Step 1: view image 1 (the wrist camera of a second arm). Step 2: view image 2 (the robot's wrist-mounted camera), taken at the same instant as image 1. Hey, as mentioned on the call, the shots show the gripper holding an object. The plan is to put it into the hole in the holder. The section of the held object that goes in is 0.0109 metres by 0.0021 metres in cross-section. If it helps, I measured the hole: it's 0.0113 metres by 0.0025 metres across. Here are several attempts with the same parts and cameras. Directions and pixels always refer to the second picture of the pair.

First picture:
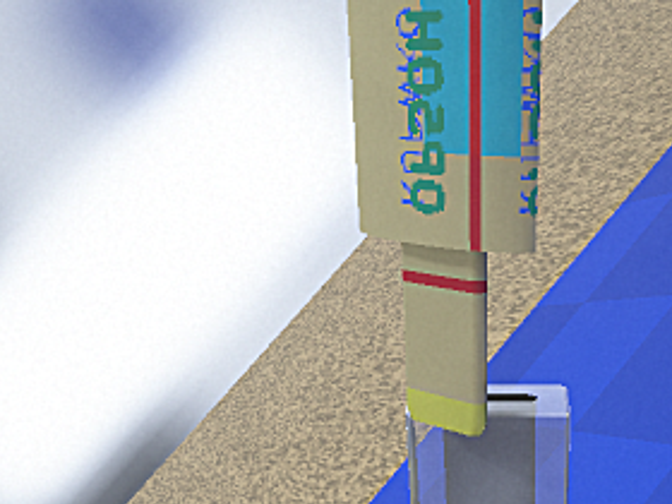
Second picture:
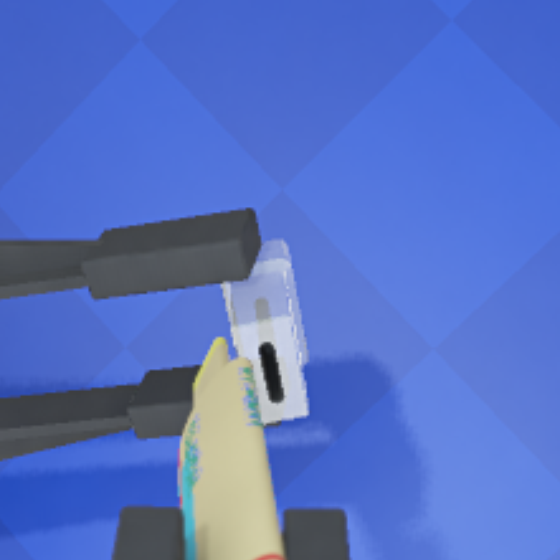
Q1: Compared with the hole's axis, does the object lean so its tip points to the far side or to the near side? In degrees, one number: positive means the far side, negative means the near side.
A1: -1

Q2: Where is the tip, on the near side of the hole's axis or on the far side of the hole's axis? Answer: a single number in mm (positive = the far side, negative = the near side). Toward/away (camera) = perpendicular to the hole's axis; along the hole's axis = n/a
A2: -2.8

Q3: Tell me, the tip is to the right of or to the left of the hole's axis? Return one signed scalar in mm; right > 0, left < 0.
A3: -10.4

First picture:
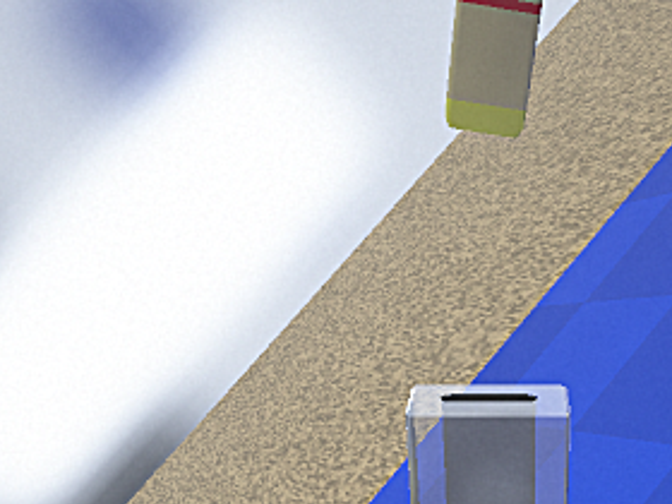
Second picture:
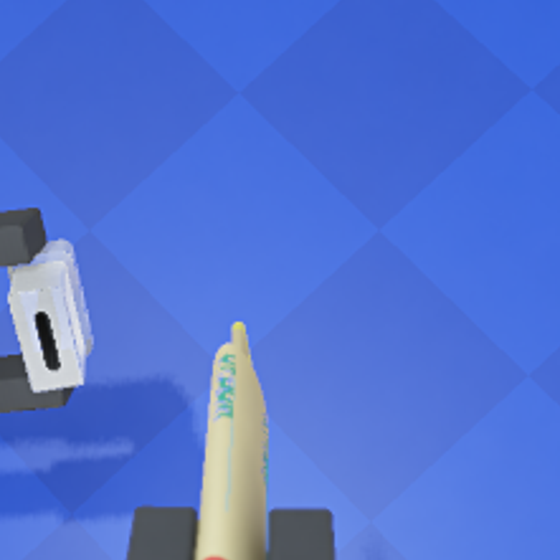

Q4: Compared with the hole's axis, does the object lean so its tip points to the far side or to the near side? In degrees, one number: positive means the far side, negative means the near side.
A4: -9

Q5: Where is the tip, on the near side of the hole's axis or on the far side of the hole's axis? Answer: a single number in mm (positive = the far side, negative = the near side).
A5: -2.8

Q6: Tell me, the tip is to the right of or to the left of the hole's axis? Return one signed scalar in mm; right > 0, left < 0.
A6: 34.1

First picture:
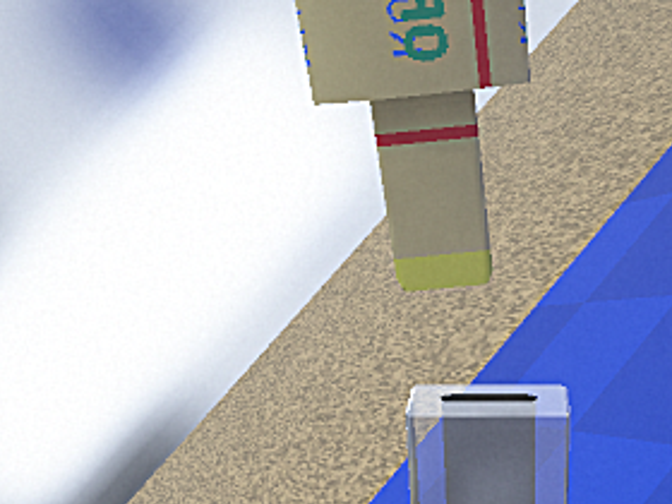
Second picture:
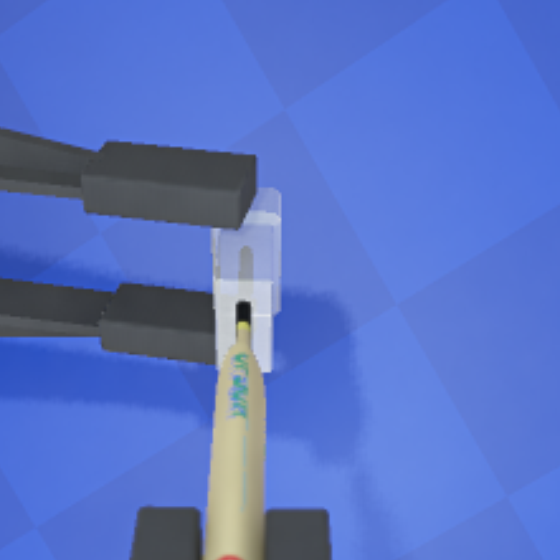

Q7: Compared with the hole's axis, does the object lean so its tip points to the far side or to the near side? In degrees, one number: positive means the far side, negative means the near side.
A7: 5

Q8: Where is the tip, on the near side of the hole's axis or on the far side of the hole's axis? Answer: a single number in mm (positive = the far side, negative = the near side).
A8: -4.6

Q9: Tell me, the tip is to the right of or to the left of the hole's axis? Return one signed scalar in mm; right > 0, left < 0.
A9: 0.1
